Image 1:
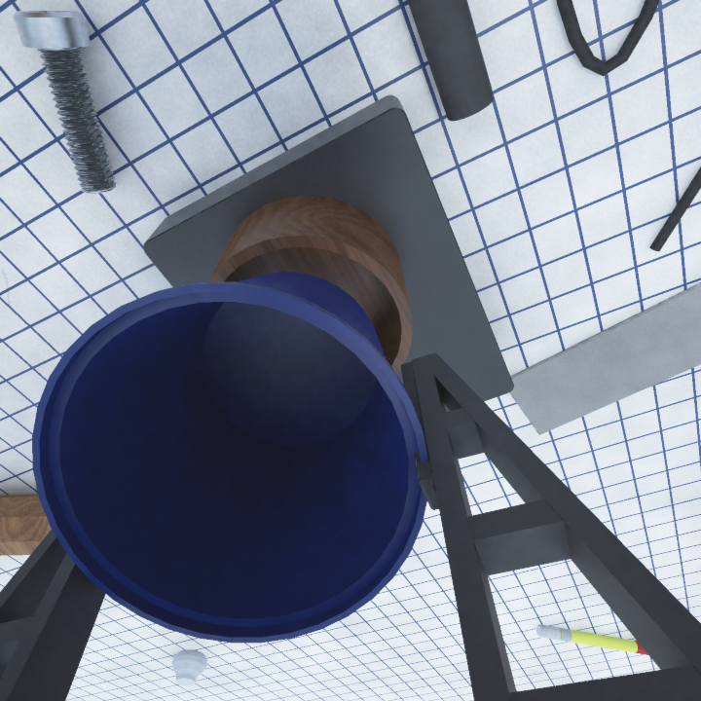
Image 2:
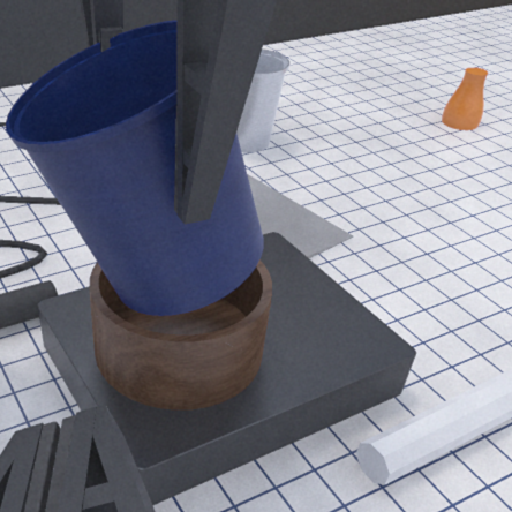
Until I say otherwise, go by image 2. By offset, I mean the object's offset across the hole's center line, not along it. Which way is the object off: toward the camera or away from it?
Toward the camera, 3.2 mm.

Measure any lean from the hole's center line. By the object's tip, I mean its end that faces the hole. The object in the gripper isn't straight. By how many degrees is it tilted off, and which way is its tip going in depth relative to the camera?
3°, tip away from the camera

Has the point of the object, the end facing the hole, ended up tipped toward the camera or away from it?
Away from it

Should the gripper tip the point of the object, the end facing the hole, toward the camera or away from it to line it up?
Toward the camera

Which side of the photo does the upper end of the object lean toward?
The left.

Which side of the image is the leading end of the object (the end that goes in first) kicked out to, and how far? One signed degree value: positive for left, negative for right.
-21°

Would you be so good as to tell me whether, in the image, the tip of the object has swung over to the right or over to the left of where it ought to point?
It has swung 21° over to the right.

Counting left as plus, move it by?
1.8 mm
